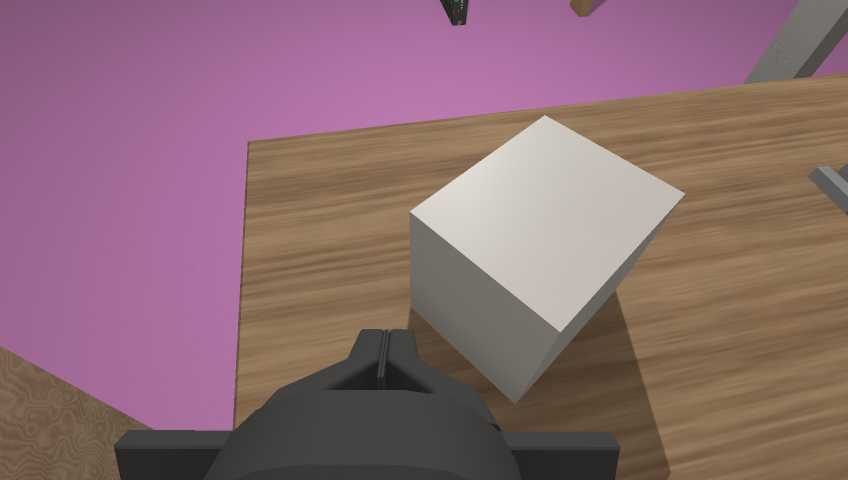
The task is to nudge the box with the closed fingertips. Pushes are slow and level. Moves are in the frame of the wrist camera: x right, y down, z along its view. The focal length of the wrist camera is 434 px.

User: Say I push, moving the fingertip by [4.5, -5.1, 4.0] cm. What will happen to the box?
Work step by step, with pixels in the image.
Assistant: The push goes from [387, 354] to [494, 220].
In the image, it goes mostly up.
The center of mass is at [530, 257]. Projected to the push's height, it's at [545, 218].
The push's line passes left of the center of mass.
Pushing up, left of the center of mass, turns it clockwise.
Answer: It slides, and turns clockwise by about 15° (seen from above).
